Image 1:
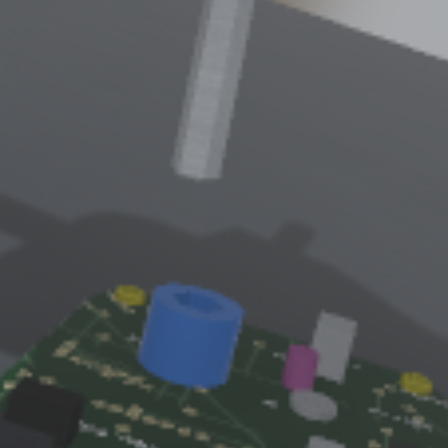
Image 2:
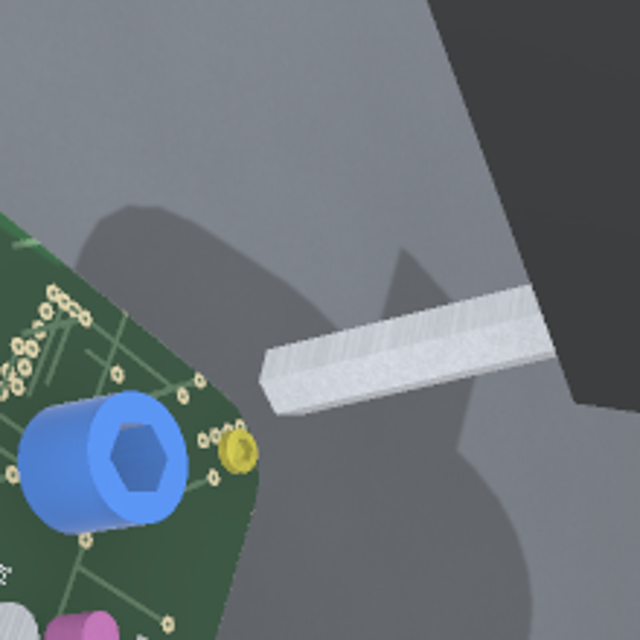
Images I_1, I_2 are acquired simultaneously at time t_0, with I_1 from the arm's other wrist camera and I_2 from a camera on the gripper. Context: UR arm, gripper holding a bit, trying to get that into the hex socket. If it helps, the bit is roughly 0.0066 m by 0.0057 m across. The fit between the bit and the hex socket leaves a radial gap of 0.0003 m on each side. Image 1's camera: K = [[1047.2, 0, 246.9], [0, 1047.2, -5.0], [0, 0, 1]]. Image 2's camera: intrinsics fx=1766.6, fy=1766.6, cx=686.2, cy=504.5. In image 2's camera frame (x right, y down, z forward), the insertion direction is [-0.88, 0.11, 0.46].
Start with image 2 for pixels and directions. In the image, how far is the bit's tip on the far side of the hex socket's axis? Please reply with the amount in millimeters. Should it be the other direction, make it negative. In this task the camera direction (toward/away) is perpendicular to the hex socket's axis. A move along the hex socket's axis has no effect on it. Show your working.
Image 2: tip at (280, 383), hex socket at (139, 457)
Image 1: tip at (194, 175), hex socket at (198, 302)
Let g be the gap along the axis, d the offset away from image 2's camera, and s the offset downward in image 2
s ≈ -4.3 mm
In image 2 it looks 13.0 mm out along the axis: 0.71 g + 0.7 d + 0.01 s = 13.0
In image 1 it looks 15.6 mm out along the axis: 0.95 g + 0.26 d + 0.16 s = 15.6
Solving: g = 16.7 mm, d = 1.7 mm
Answer: 1.7
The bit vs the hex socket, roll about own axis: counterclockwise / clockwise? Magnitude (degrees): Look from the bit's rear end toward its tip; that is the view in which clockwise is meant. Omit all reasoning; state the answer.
1° counterclockwise
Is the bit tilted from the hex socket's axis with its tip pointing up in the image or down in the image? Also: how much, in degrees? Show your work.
Tip at (280, 383)
20 mm back along its center line: (466, 339)
If it were straight, that would be at (464, 348)
The difference has a component of 9.2 px up in the image
At about 11.97 px/mm, that's 9.2 / 11.97 = 0.8 mm
Its rear end leans asin(0.8 / 20) = 2° that way, so its tip points down in the image
Answer: 2° down
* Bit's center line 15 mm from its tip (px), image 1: (216, 65)
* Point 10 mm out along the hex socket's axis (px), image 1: (216, 230)
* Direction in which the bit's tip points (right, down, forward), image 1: [-0.19, 0.98, 0.02]
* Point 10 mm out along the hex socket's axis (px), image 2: (220, 443)
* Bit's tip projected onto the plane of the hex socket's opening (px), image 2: (143, 409)
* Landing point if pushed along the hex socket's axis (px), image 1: (164, 295)
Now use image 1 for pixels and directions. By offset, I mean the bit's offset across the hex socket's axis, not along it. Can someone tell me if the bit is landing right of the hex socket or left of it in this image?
It's landing left of it.
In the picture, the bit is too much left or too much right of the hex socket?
Too much left
